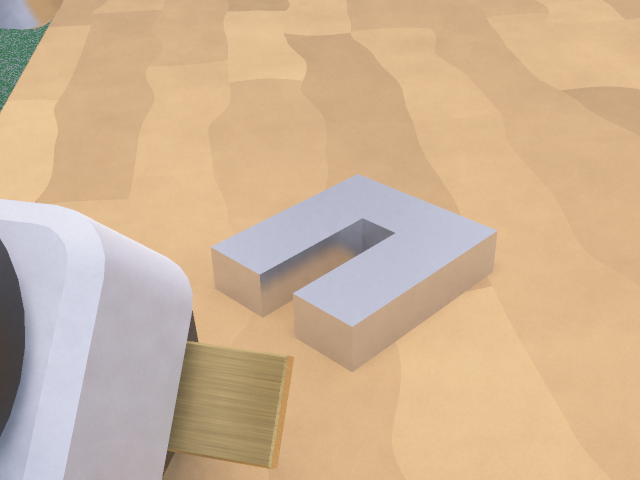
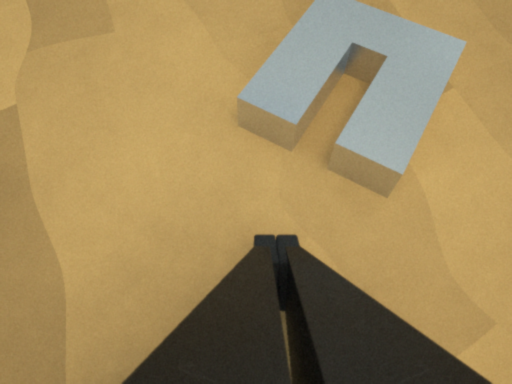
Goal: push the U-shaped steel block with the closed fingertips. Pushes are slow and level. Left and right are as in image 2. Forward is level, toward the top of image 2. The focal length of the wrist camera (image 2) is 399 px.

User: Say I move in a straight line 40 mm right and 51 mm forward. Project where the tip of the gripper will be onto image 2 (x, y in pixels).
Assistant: (368, 141)

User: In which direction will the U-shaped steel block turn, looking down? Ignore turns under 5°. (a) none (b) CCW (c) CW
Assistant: b

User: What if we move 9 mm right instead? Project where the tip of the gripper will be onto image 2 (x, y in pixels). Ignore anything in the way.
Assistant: (299, 256)

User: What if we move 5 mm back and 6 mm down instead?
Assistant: (274, 276)

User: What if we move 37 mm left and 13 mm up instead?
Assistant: (163, 243)

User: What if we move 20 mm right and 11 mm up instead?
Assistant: (336, 246)

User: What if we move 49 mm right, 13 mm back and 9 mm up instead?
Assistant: (431, 286)
